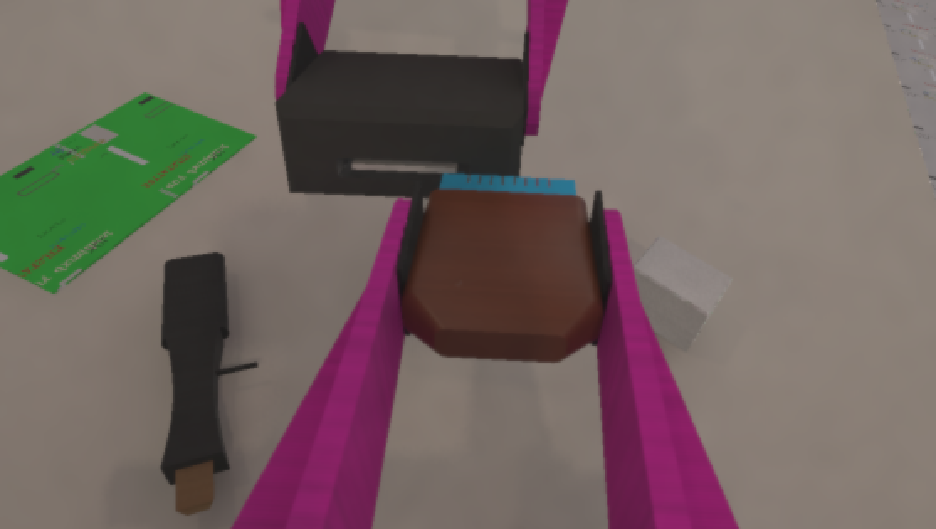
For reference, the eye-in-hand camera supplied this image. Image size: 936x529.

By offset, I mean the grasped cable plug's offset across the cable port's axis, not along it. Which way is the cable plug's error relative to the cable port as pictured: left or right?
Right
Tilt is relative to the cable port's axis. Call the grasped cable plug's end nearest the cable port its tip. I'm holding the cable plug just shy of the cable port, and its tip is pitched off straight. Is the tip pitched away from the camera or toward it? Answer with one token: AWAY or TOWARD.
TOWARD
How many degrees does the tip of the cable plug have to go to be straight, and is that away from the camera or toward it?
2°, away from the camera
